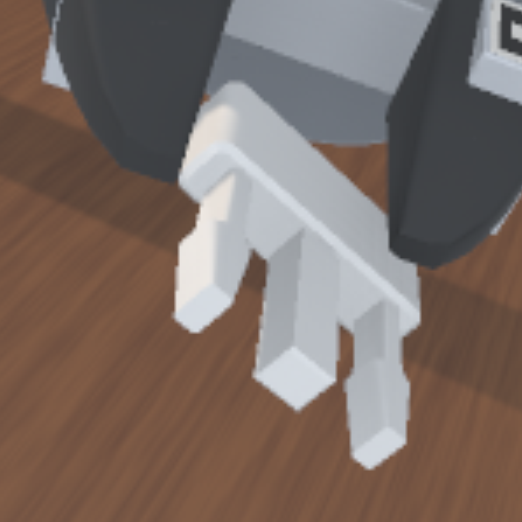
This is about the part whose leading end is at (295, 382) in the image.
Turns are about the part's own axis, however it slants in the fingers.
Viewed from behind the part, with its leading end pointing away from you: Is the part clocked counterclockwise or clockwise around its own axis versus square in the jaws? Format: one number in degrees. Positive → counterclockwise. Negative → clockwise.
+26

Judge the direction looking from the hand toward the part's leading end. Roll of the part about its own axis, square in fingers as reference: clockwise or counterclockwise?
counterclockwise

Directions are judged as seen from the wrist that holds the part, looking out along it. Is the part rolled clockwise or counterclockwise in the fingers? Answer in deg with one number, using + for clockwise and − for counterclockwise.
-26

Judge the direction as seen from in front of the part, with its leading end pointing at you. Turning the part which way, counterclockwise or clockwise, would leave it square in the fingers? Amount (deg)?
26 degrees counterclockwise
